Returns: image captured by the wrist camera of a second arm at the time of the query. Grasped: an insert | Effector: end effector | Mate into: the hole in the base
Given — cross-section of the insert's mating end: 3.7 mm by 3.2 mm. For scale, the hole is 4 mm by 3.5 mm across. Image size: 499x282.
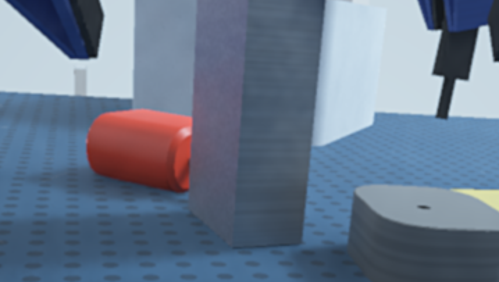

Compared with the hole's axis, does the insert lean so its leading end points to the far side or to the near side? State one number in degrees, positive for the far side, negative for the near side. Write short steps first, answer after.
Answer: If it were straight, the insert would be seen about 84° from end-on
It's seen about 88° from end-on
Its upper end leans 88 - 84 = 4° to the far side, so its leading end points to the near side
Final answer: -4

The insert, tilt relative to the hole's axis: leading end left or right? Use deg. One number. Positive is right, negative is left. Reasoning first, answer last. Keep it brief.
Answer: Leading end at (441,118)
10 mm back along its center line: (450,78)
If it were straight, that would be at (447,78)
The difference has a component of 2.5 px right
At about 4.12 px/mm, that's 2.5 / 4.12 = 0.6 mm
Its upper end leans asin(0.6 / 10) = 3° that way, so its leading end points left
Final answer: -3

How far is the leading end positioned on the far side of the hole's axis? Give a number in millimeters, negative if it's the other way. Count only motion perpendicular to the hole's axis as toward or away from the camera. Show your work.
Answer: Leading end at (441,118), hole at (423,207)
Gap along the axis ≈ 22.5 mm
Pushed straight in, it lands at (427,205)
Its miss has a component of 2.2 px to the far side
Scale that way ≈ 0.88 px/mm
Offset = 2.2 / 0.88 = 2.5 mm
Final answer: 2.5

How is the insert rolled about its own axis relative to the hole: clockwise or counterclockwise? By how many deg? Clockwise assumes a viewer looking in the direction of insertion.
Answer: Unclear from this view: probably between 24 degrees clockwise and 19 degrees counterclockwise. A closer look or another angle would help.

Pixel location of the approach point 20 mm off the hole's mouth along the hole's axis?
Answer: (435,129)

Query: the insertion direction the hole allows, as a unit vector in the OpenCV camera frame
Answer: [-0.09, 0.94, 0.33]

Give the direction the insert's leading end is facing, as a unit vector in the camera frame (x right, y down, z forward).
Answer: [-0.16, 0.95, 0.27]

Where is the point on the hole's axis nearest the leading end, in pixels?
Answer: (437,119)
